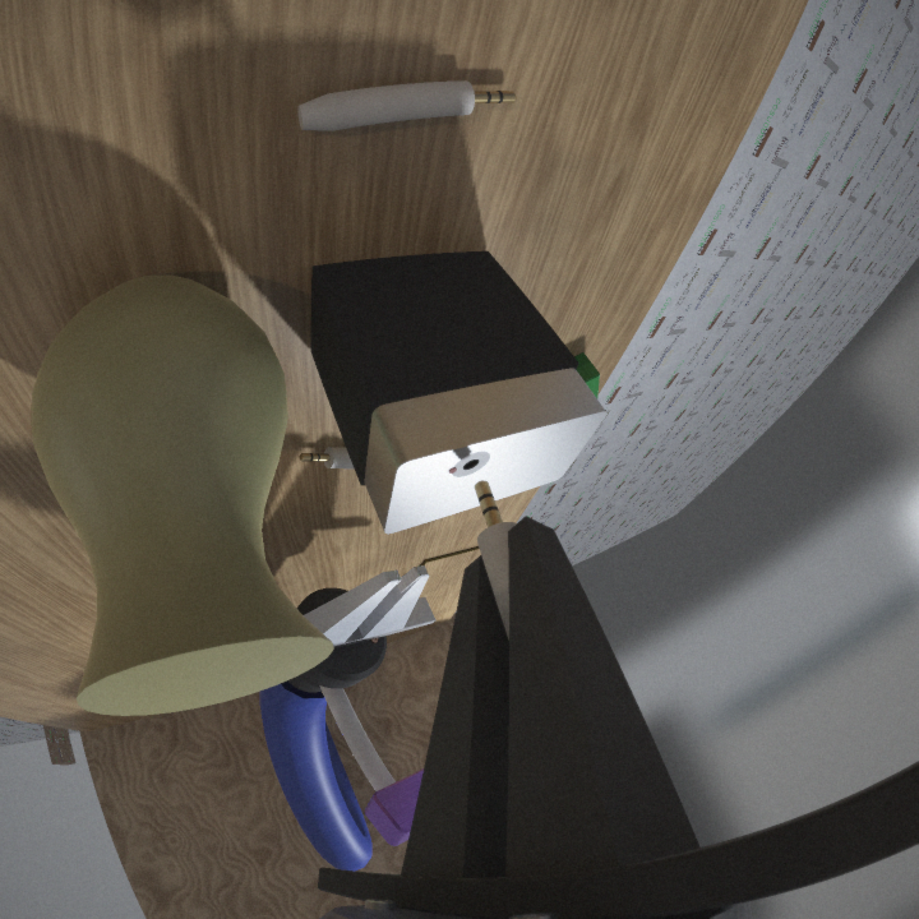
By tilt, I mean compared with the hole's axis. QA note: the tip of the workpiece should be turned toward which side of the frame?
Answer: Left
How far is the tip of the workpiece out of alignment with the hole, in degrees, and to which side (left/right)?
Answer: 7.1 degrees, right
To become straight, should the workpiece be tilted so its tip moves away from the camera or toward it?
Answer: It should be tilted so its tip moves toward the camera.
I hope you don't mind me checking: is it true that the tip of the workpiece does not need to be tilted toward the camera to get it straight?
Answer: No
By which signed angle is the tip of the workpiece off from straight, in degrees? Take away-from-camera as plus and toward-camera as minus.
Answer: +12.6°
